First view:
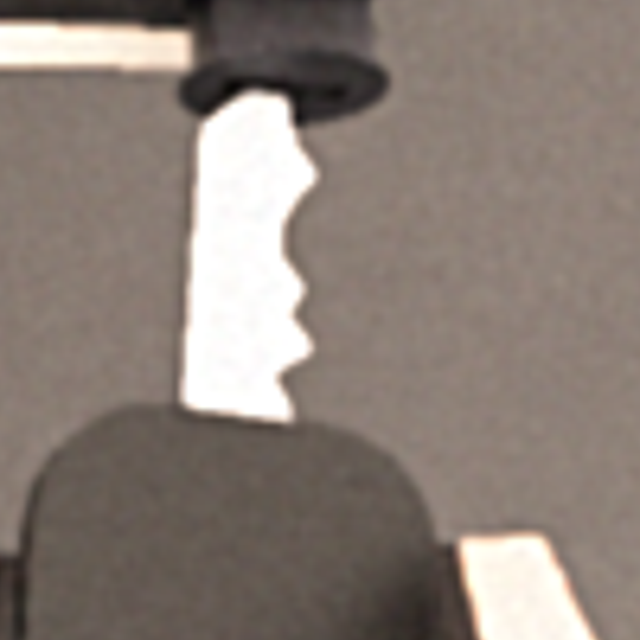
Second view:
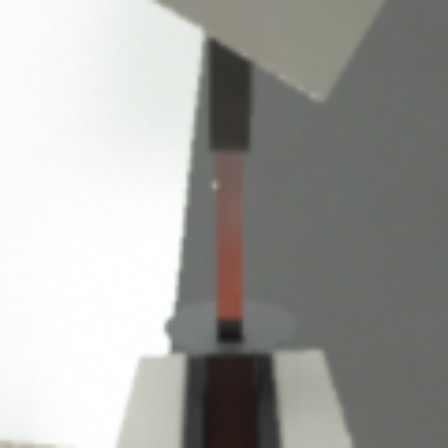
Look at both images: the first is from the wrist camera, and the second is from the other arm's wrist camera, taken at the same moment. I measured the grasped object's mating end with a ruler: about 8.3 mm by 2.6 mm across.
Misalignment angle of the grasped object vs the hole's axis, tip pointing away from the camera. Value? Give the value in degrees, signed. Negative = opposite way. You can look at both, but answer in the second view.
6
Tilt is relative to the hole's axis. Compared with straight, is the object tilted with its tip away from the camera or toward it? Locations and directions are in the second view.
It's tilted with its tip away from the camera.
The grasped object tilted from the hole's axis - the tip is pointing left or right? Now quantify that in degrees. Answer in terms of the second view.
Left, 1 degree
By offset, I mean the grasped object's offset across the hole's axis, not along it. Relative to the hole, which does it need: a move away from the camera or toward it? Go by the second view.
away
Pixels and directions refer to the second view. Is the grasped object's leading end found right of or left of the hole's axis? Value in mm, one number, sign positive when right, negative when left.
-0.1
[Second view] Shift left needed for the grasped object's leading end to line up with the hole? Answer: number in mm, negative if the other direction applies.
-0.1
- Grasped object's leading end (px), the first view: (261, 101)
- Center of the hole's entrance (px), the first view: (283, 89)
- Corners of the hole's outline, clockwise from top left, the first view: (227, 76), (351, 85), (337, 101), (215, 92)
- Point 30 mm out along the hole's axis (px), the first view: (307, 531)
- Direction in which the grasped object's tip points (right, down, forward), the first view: [0.06, -0.98, 0.17]
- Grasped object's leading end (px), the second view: (228, 323)
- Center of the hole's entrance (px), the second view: (229, 326)
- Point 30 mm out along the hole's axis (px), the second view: (223, 37)
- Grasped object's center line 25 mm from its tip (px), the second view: (228, 91)
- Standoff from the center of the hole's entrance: 1.0 mm
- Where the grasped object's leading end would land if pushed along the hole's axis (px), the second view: (228, 332)
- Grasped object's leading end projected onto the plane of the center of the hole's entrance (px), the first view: (260, 86)
